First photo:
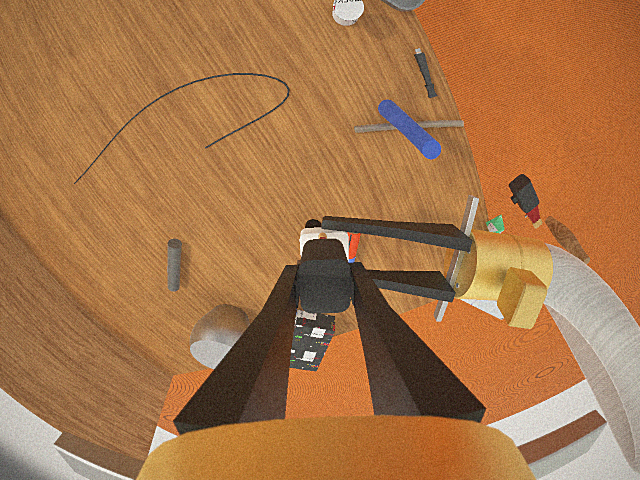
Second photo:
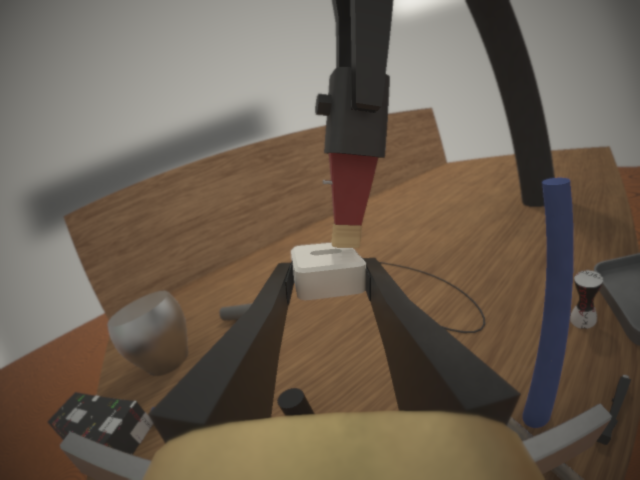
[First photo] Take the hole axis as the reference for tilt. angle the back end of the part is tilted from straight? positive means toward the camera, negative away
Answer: +7°

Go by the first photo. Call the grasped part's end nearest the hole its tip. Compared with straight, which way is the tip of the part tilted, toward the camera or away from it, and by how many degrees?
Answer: Away from the camera, 7°

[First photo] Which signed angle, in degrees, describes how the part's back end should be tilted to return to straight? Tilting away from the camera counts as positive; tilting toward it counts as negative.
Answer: +7°

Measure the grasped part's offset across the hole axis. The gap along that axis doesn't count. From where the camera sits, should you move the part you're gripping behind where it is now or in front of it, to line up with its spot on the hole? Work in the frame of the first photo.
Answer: Behind

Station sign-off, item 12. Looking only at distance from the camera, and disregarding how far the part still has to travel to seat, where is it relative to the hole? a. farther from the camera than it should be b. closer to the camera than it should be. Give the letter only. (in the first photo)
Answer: b
